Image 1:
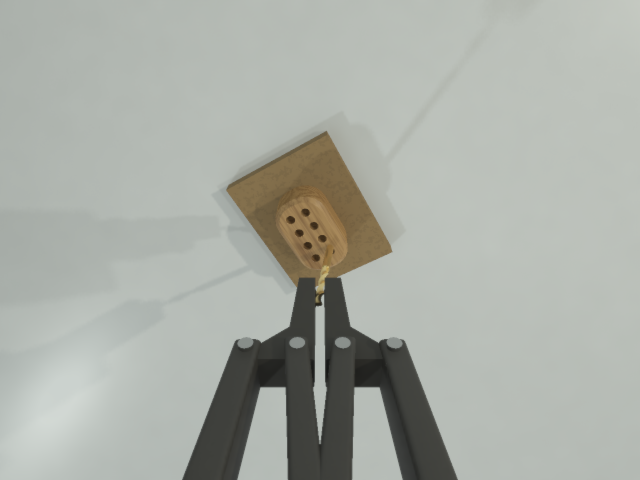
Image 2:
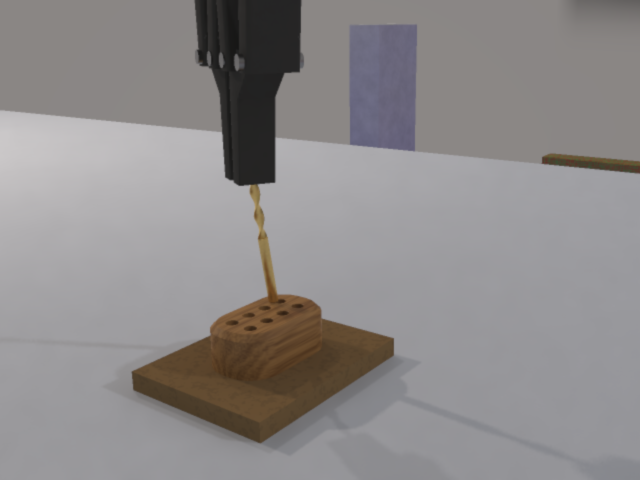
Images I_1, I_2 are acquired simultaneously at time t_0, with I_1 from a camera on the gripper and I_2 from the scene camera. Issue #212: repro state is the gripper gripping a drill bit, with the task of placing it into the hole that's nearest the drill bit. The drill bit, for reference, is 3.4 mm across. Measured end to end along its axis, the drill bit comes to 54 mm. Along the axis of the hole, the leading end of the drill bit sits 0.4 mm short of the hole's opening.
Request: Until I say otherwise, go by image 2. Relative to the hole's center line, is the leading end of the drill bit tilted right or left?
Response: right
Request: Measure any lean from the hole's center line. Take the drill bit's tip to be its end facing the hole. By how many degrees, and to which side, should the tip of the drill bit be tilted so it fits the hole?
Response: 7° to the left
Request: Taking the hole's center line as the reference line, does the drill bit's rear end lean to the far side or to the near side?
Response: near side
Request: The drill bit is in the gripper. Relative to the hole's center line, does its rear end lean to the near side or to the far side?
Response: near side
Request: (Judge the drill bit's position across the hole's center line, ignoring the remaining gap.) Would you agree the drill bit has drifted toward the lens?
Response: Yes
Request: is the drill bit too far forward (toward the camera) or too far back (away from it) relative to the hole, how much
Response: too far forward, 0.8 mm
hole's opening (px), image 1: [330, 251]
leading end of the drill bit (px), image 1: [330, 247]
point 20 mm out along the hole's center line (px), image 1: [331, 275]
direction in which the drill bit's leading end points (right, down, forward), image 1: [0.10, -0.36, 0.93]
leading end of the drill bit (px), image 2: [273, 301]
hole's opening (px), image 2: [279, 301]
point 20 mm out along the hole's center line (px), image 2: [278, 245]
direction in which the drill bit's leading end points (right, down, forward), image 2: [0.12, 0.90, 0.42]
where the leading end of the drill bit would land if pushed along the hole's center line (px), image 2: [273, 302]
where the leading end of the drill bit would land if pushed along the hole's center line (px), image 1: [330, 247]
